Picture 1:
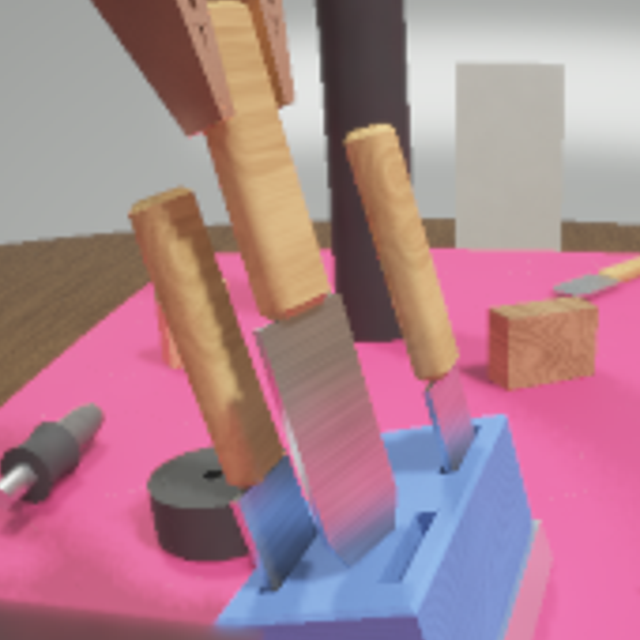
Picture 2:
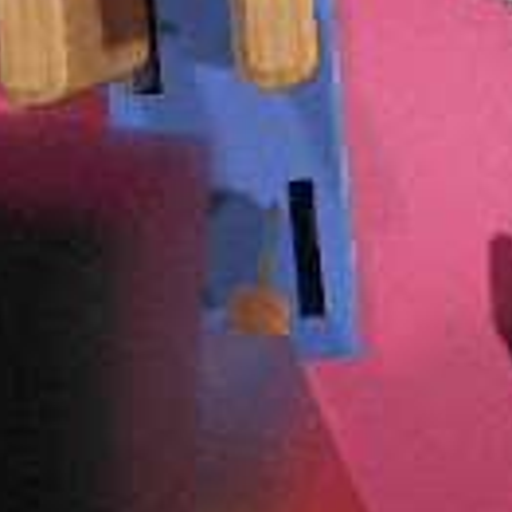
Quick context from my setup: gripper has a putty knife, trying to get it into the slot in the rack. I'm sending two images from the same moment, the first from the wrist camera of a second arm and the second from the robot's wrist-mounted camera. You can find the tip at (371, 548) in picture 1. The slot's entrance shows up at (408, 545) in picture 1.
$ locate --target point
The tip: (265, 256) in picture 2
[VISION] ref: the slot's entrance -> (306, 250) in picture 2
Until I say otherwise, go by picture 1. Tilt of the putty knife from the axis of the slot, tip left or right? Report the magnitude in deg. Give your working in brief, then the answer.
Tip at (371, 548)
50 mm back along its center line: (305, 334)
If it were straight, that would be at (300, 338)
The difference has a component of 5.6 px right
At about 4.92 px/mm, that's 5.6 / 4.92 = 1.1 mm
Its rear end leans asin(1.1 / 50) = 1° that way, so its tip points left
Answer: left, 1°
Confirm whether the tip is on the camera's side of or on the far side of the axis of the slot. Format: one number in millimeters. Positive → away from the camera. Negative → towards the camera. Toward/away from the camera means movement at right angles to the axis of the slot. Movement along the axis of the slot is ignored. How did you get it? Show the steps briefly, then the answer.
Picture 1: tip at (371, 548), slot at (408, 545)
Picture 2: tip at (265, 256), slot at (306, 250)
Let g be the gap along the axis, d the offset away from picture 1's camera, and s the offset to the right in picture 1
s ≈ -8.0 mm
In picture 1 it looks 1.9 mm out along the axis: 0.89 g + 0.45 d + 0.01 s = 1.9
In picture 2 it looks 1.3 mm out along the axis: 0.25 g - 0.83 d - 0.49 s = 1.3
Solving: g = 0.5 mm, d = 3.3 mm
Answer: 3.3
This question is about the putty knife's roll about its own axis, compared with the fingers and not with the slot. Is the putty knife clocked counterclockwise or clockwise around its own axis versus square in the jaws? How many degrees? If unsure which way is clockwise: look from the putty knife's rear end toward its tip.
clockwise, 5°
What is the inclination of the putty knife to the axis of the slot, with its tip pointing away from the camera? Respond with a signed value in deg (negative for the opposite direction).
-2
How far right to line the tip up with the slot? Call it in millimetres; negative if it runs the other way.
8.0
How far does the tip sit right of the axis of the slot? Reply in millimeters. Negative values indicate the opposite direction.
-8.0
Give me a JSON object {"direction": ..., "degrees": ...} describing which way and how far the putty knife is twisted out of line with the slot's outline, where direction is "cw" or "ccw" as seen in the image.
{"direction": "cw", "degrees": 15}
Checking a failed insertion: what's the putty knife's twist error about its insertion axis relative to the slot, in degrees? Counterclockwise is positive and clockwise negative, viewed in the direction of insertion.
-15°
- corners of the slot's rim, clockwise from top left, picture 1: (415, 513), (437, 510), (401, 582), (376, 584)
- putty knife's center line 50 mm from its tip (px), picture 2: (254, 323)
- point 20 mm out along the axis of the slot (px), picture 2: (306, 276)
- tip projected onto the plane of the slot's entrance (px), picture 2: (265, 255)
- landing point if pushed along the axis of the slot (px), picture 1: (372, 550)
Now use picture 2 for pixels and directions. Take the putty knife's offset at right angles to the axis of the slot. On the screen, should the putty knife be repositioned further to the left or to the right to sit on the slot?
It should be repositioned further to the right.
